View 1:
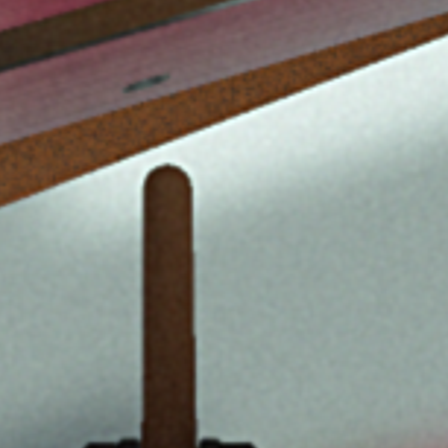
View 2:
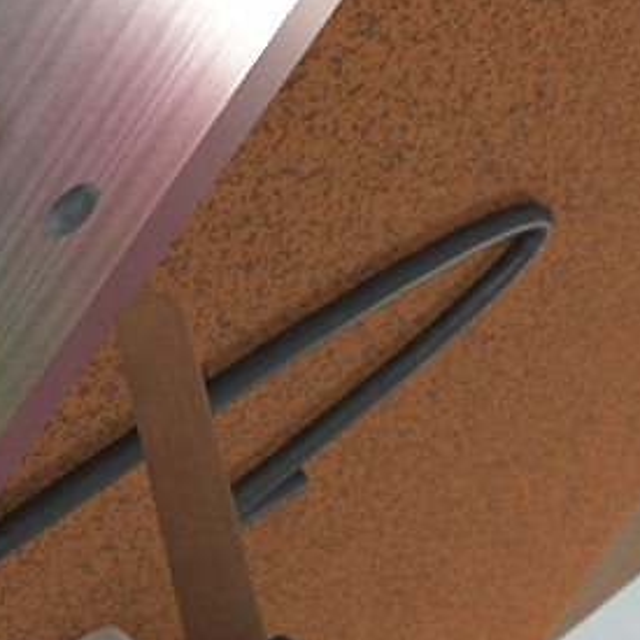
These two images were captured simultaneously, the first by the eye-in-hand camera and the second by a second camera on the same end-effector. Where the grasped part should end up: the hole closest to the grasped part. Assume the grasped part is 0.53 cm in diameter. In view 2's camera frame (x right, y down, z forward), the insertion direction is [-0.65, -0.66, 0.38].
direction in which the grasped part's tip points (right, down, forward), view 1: [0.00, -0.90, 0.45]
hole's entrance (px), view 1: (146, 83)
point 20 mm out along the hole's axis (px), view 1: (202, 260)
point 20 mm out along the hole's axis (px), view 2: (242, 389)
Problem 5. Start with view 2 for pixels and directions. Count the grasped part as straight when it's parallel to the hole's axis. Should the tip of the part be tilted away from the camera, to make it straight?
No
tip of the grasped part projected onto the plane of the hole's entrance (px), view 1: (141, 85)
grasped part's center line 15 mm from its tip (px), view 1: (168, 296)
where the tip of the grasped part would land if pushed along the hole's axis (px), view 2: (67, 216)
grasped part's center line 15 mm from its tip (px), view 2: (187, 473)
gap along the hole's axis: 9.3 mm
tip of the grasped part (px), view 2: (144, 296)
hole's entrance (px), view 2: (71, 210)
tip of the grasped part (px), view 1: (167, 166)
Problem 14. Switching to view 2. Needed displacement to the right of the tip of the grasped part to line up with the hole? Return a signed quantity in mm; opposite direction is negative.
+0.5
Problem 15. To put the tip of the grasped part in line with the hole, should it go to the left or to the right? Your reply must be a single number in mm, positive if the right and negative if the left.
+0.5
